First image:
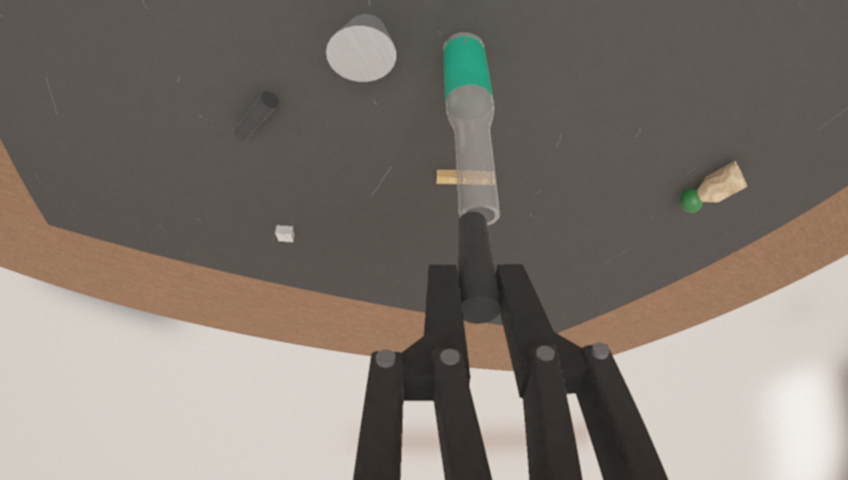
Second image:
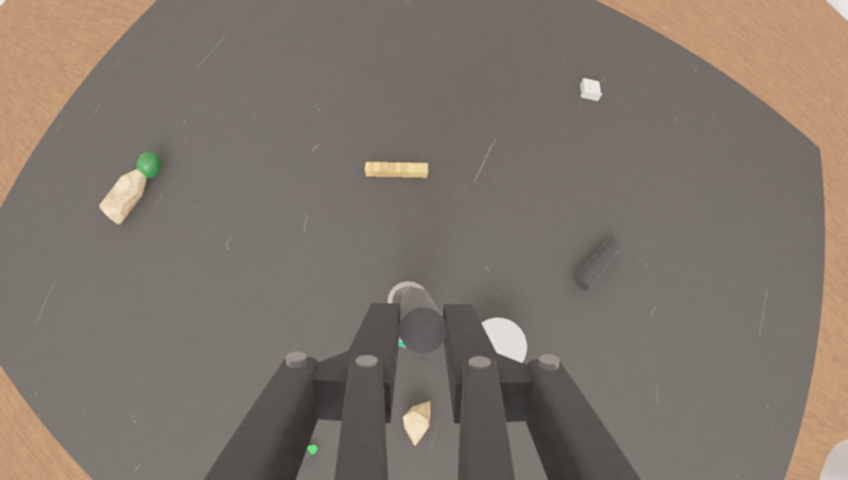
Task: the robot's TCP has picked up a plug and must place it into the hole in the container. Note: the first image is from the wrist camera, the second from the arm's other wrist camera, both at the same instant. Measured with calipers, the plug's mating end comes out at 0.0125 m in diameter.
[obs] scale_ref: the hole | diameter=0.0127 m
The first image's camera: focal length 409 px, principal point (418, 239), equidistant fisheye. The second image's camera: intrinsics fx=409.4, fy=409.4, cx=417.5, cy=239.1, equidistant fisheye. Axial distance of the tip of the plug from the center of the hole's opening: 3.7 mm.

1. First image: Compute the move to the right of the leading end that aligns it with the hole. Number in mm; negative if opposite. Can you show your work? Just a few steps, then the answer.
Leading end at (472, 223), hole at (479, 216)
Gap along the axis ≈ 3.7 mm
Pushed straight in, it lands at (471, 214)
Its miss has a component of 7.4 px to the left
Scale that way ≈ 2.56 px/mm
Offset = 7.4 / 2.56 = 2.9 mm
Final answer: +2.9

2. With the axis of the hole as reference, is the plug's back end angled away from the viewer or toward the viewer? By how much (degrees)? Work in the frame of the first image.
20° toward
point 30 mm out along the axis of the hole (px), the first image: (483, 287)
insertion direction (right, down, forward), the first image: [0.02, -0.87, 0.49]
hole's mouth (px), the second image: (408, 301)
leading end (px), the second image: (416, 302)
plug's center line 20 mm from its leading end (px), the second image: (418, 313)
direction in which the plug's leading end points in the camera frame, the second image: [-0.05, -0.03, 1.00]
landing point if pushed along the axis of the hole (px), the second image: (416, 303)
